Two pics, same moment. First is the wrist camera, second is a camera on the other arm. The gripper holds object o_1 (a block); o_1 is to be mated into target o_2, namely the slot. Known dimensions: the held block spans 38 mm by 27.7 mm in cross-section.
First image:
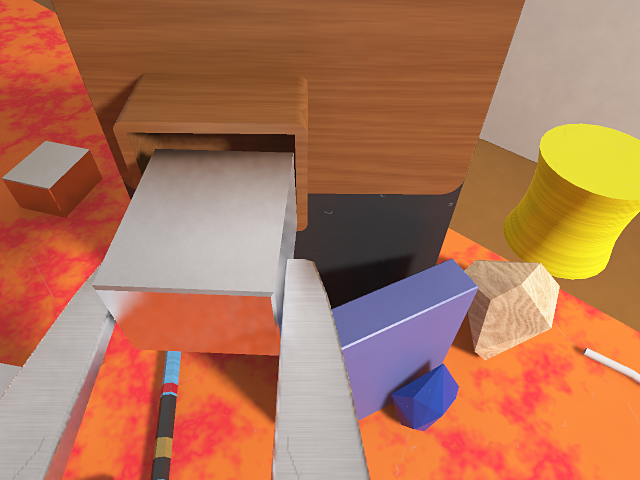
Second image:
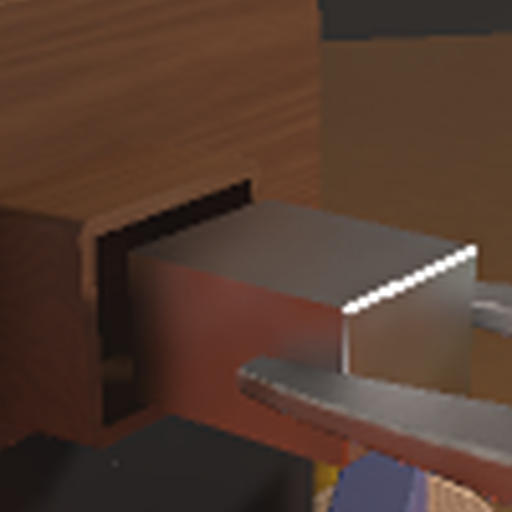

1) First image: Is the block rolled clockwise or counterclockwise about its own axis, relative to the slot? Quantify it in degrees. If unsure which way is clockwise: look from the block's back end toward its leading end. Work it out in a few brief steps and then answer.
Across its leading end, its midline runs from [171, 184] to [293, 188]
Matched to the slot, that would run from [170, 183] to [293, 189]
So it's rolled about 1° counterclockwise
Final answer: counterclockwise, 1°

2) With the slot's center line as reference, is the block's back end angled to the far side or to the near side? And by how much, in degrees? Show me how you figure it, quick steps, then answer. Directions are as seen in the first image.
Leading end at [231, 186]
30 mm back along its center line: [211, 267]
If it were straight, that would be at [217, 265]
The difference has a component of 2.9 px to the far side
At about 2.44 px/mm, that's 2.9 / 2.44 = 1.2 mm
Its back end leans asin(1.2 / 30) = 2° that way, so its leading end points to the near side
Final answer: far side, 2°

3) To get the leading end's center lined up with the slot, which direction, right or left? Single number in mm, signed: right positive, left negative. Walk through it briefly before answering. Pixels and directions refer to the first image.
Leading end at [231, 186], slot at [220, 183]
Gap along the axis ≈ 1.5 mm
Pushed straight in, it lands at [232, 183]
Its miss has a component of 12.0 px right
Scale that way ≈ 3.43 px/mm
Offset = 12.0 / 3.43 = 3.5 mm
Final answer: -3.5

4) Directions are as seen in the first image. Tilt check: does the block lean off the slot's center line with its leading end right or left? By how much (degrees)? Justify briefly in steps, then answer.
Leading end at [231, 186]
30 mm back along its center line: [211, 267]
If it were straight, that would be at [217, 265]
The difference has a component of 6.1 px left
At about 4.05 px/mm, that's 6.1 / 4.05 = 1.5 mm
Its back end leans asin(1.5 / 30) = 3° that way, so its leading end points right
Final answer: right, 3°

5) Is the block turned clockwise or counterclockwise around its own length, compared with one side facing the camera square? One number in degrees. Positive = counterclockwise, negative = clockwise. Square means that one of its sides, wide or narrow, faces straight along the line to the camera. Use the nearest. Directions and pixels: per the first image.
+19

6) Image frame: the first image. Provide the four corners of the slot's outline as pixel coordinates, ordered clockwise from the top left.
[126, 132], [294, 134], [297, 224], [158, 223]

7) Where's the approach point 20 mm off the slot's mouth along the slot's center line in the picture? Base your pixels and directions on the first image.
[210, 231]

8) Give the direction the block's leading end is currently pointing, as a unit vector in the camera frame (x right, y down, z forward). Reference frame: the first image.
[0.05, -0.76, 0.65]

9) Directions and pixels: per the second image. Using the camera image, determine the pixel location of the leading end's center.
[199, 295]

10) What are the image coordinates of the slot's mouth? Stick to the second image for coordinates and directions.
[180, 299]

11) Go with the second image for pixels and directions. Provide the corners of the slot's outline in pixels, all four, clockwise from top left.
[93, 237], [251, 177], [255, 353], [103, 430]

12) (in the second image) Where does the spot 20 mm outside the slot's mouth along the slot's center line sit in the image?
[271, 319]

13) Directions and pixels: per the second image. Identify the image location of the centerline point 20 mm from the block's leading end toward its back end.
[286, 319]

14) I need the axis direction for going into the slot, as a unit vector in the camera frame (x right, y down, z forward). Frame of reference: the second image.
[-0.81, -0.24, 0.53]

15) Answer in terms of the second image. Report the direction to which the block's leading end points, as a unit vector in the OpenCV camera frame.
[-0.78, -0.28, 0.56]

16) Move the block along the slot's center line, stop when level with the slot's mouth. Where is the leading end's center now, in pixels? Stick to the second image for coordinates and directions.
[192, 294]

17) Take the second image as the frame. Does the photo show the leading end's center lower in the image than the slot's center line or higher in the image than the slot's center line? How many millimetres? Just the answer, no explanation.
higher, 1.3 mm

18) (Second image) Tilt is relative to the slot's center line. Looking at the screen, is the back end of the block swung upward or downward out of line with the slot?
downward

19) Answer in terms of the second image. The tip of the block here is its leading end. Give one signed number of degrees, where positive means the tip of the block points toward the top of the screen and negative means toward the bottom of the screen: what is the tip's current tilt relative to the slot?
3
